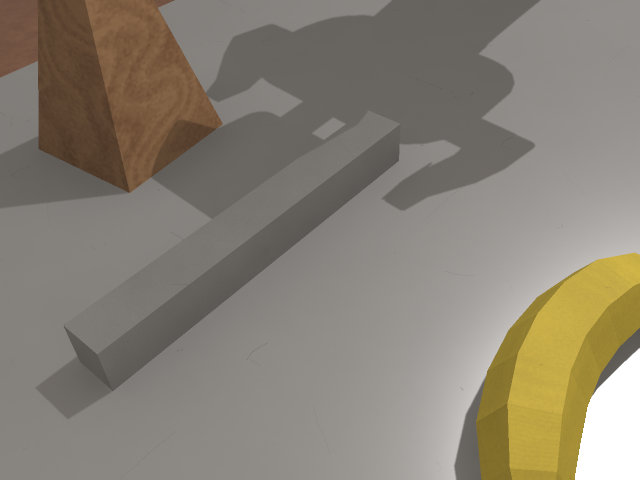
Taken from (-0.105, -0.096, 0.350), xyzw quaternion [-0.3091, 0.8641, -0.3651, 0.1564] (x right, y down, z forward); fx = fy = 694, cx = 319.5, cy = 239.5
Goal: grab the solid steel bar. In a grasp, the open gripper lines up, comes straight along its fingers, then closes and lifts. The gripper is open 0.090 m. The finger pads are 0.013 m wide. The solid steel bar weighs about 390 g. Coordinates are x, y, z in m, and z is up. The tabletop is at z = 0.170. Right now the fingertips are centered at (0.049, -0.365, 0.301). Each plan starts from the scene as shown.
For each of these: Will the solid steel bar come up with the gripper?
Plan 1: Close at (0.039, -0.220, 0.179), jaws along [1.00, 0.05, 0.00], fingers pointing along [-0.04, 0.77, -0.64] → Yes
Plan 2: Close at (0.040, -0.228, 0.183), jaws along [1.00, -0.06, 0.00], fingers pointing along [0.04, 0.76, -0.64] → Yes
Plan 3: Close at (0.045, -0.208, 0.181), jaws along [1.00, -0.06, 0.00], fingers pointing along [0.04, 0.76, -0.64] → Yes
